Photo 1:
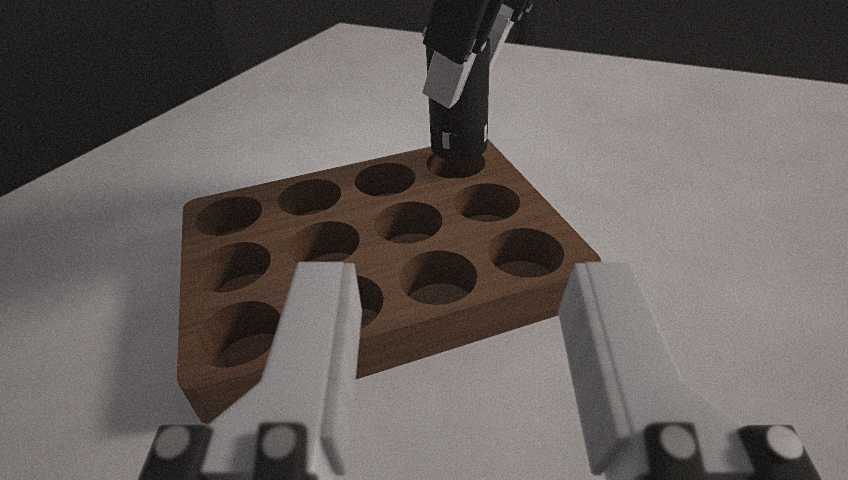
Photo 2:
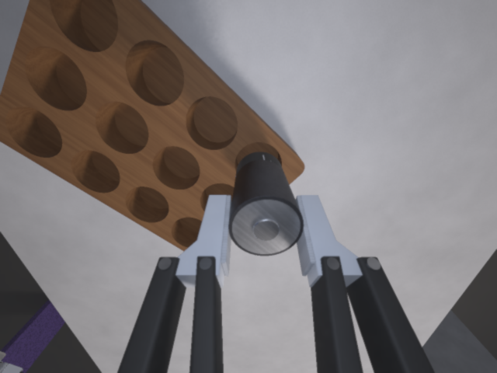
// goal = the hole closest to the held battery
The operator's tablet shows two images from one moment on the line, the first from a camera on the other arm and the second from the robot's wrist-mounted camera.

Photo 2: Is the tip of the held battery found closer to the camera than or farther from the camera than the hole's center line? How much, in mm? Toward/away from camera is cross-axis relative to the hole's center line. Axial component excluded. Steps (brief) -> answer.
Photo 2: tip at [259, 173], hole at [258, 165]
Photo 1: tip at [459, 146], hole at [455, 162]
Let g be the gap along the axis, d the offset away from photo 2's camera, and s the offset to the right in photo 2
s ≈ -0.1 mm
In photo 2 it looks 6.0 mm out along the axis: 0.36 g + 0.93 d = 6.0
In photo 1 it looks 9.2 mm out along the axis: 0.86 g - 0.16 d + 0.49 s = 9.2
Solving: g = 11.2 mm, d = 2.1 mm
Final answer: Farther, 2.1 mm
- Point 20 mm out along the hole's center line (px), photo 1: [455, 132]
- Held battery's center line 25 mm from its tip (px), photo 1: [458, 106]
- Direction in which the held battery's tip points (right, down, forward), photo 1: [0.06, 0.77, 0.63]
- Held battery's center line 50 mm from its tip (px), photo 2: [264, 214]
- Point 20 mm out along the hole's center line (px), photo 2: [259, 176]
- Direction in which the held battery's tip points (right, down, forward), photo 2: [0.00, -0.45, 0.89]
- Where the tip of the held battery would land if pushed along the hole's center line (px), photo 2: [258, 168]
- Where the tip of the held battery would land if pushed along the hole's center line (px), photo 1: [459, 163]
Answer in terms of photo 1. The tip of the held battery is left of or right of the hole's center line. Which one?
Right
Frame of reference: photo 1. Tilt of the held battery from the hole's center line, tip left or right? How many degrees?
0°
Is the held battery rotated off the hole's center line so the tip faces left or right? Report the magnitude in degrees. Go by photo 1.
0°
